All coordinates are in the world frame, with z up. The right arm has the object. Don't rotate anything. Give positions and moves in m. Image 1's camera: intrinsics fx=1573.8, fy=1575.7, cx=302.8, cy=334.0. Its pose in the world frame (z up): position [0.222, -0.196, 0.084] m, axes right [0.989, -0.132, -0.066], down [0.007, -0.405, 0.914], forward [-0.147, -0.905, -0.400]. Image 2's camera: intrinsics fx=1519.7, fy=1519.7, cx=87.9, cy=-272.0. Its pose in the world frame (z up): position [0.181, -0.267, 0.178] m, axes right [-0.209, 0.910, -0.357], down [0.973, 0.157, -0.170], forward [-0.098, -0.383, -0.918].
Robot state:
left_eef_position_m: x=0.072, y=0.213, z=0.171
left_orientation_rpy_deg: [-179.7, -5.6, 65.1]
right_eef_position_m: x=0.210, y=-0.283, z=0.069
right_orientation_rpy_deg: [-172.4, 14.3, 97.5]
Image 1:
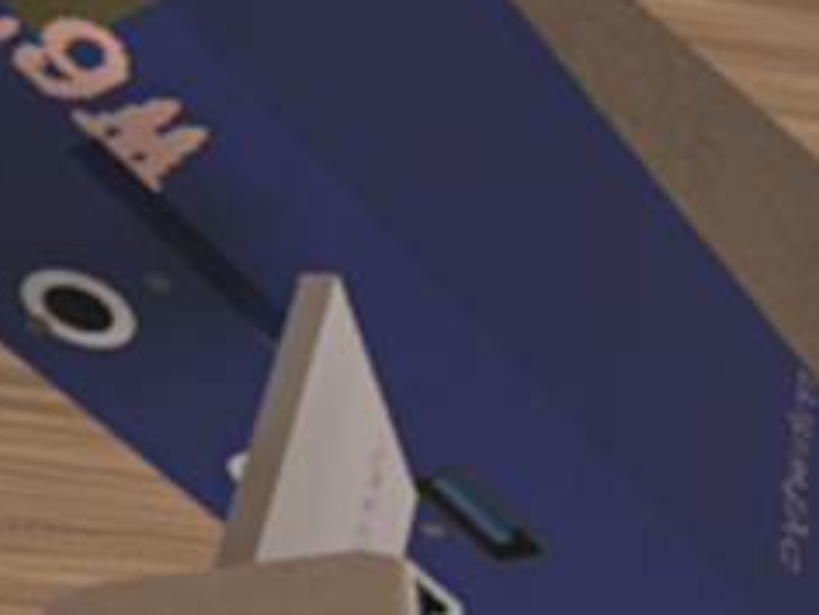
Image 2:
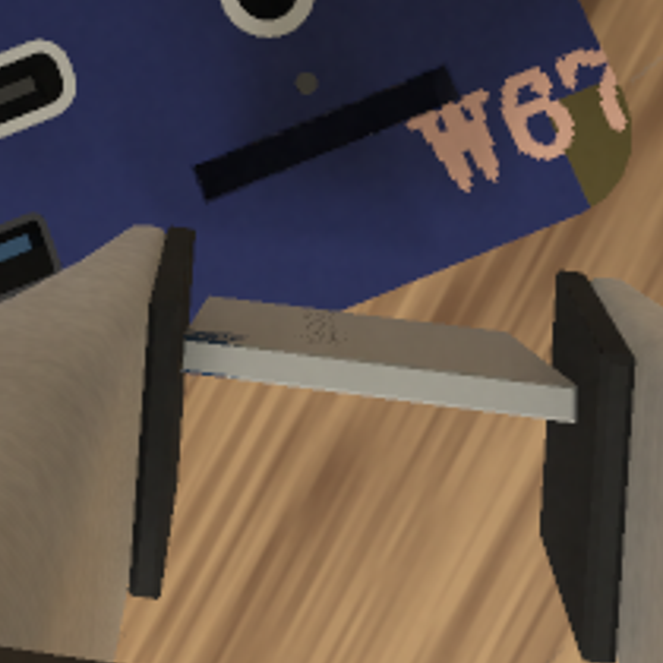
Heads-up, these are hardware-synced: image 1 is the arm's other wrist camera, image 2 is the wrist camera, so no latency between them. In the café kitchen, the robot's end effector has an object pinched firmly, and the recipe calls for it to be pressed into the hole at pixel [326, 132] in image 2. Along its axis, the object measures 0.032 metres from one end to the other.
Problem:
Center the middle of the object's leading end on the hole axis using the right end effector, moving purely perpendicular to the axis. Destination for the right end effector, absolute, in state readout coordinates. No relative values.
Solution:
x=0.195, y=-0.288, z=0.068
